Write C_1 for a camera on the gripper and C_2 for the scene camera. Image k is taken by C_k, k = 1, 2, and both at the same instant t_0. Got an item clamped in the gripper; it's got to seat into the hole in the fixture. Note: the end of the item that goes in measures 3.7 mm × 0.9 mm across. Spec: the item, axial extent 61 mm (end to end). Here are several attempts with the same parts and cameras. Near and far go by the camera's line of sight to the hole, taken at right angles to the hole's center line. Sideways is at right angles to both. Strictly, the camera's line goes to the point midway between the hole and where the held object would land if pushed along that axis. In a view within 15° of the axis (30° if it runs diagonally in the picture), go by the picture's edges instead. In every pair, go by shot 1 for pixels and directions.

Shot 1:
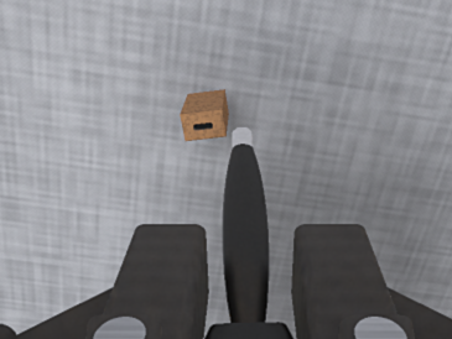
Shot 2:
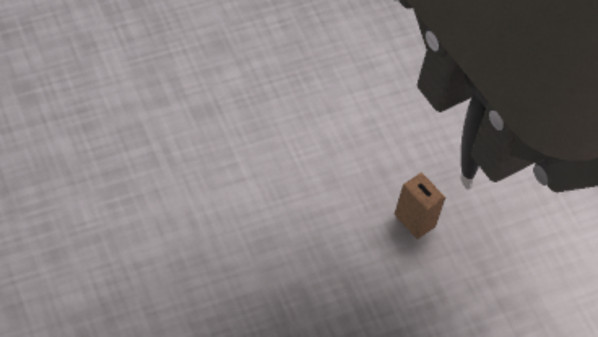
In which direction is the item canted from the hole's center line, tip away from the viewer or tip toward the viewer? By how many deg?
9° toward
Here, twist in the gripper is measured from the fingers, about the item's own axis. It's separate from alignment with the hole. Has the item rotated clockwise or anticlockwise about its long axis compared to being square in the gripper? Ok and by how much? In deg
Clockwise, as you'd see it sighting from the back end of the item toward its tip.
0°
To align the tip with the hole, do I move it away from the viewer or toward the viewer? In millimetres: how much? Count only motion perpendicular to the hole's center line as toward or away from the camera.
5.1 mm away

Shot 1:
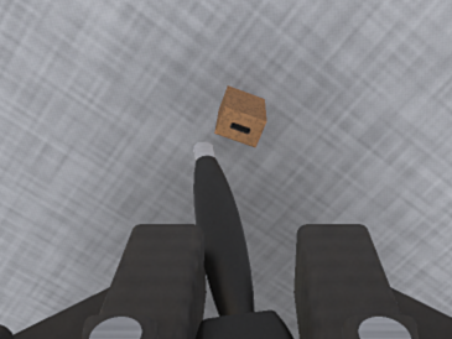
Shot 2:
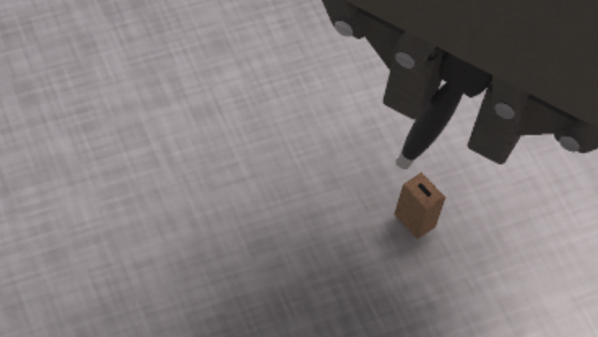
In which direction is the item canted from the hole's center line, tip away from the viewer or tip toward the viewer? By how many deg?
2° toward
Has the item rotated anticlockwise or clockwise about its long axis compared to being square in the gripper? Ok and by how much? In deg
0°
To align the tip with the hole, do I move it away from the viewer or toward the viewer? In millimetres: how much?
2.0 mm toward

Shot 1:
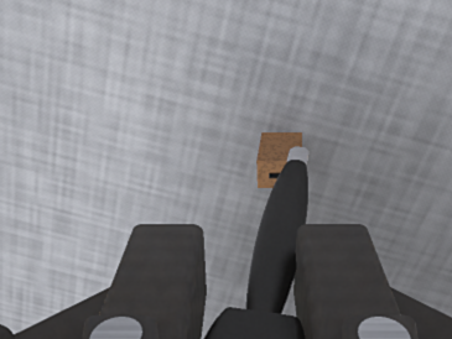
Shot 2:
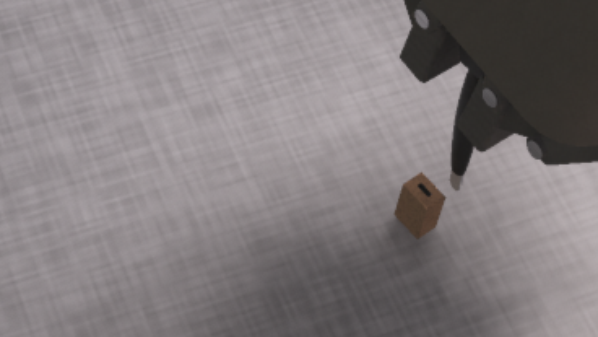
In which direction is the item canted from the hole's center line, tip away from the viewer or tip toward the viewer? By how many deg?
1° toward
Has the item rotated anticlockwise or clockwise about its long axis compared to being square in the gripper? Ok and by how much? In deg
0°
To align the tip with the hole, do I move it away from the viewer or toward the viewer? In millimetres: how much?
6.5 mm away

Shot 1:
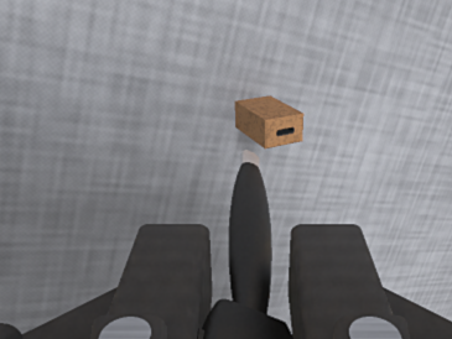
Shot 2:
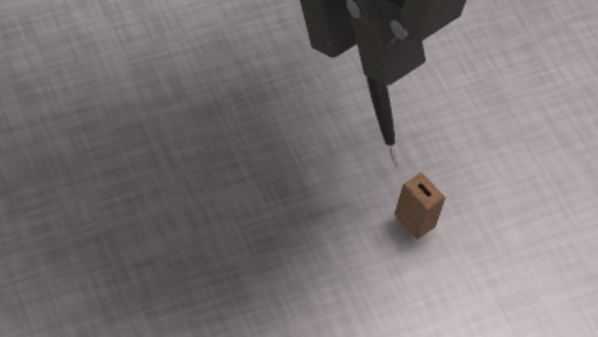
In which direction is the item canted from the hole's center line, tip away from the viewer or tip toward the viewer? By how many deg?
20° away
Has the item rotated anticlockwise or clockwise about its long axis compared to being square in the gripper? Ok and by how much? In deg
27° clockwise
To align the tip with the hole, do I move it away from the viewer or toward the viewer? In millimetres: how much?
5.6 mm away

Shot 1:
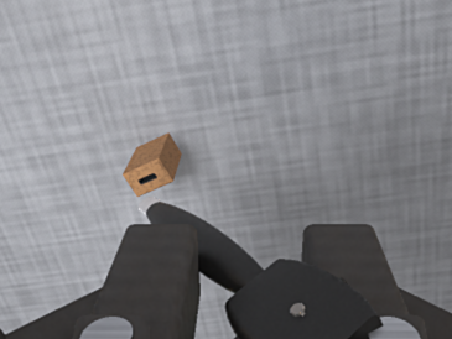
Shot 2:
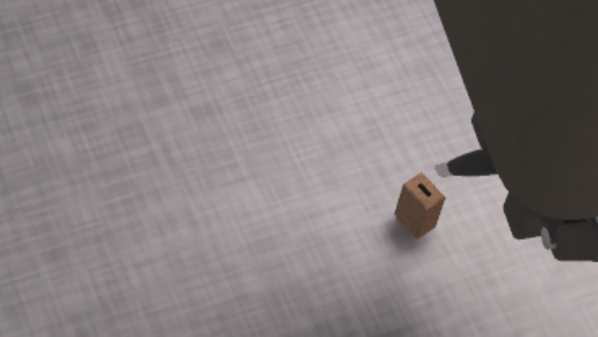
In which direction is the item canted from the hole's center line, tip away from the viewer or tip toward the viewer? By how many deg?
26° away
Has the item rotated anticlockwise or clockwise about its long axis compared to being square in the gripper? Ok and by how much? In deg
29° anticlockwise
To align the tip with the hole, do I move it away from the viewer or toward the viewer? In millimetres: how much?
1.2 mm away

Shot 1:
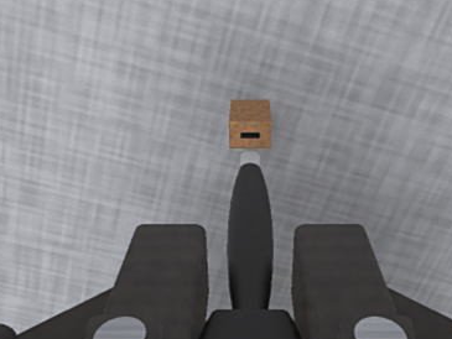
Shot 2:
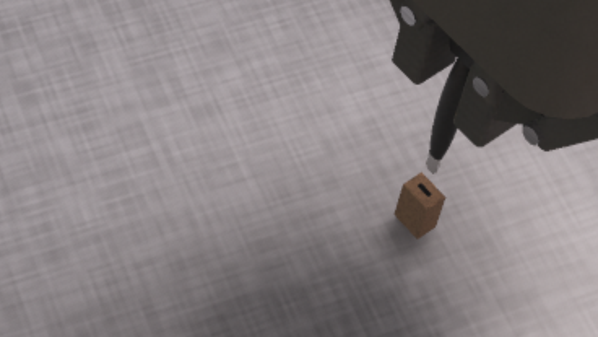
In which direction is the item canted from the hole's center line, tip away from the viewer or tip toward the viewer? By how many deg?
0°
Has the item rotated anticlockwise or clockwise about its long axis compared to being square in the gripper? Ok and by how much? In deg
0°
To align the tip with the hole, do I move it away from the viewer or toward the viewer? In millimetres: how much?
0.0 mm
